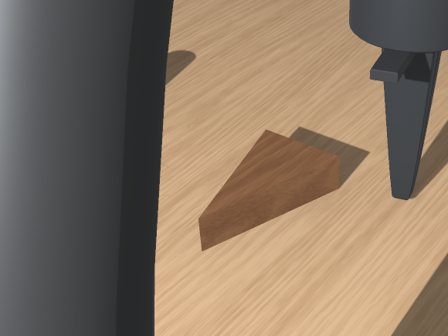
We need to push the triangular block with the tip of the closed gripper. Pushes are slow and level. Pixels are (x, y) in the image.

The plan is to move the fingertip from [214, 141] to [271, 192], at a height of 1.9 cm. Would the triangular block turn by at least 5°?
Yes
